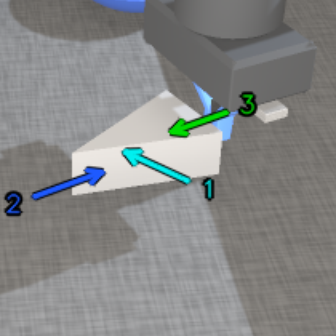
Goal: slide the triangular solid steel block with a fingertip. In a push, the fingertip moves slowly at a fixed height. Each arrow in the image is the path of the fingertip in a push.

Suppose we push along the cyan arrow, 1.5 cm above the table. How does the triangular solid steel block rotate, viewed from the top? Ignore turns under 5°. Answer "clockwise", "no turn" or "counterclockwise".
clockwise

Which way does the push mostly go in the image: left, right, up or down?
left
